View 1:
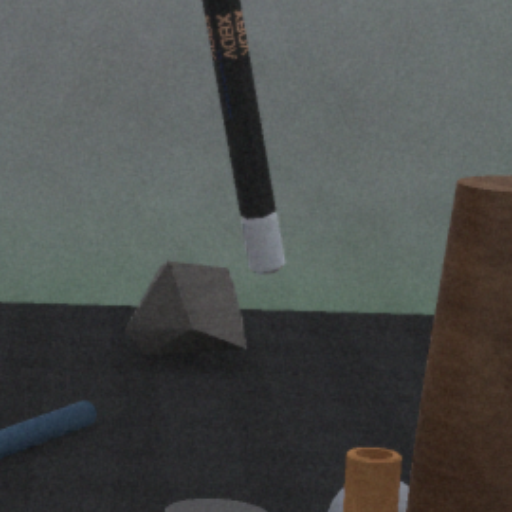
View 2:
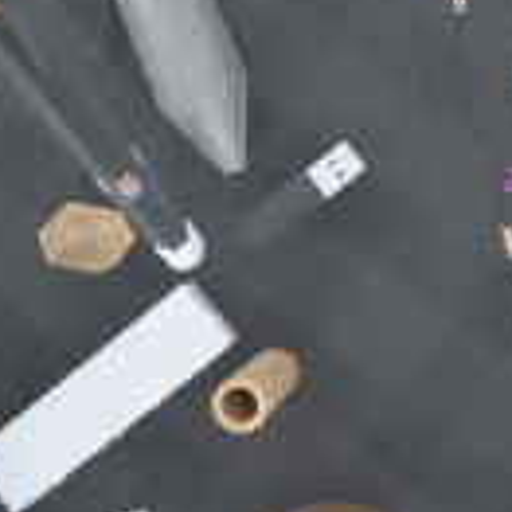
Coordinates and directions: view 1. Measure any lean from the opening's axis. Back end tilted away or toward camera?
toward
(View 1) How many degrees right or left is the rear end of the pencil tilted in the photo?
12° left.
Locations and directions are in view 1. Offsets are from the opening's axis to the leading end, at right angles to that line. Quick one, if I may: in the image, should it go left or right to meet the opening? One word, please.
right
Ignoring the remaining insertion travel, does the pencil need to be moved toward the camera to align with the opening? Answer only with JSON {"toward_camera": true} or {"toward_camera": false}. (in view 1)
{"toward_camera": false}
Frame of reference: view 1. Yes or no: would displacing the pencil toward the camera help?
No
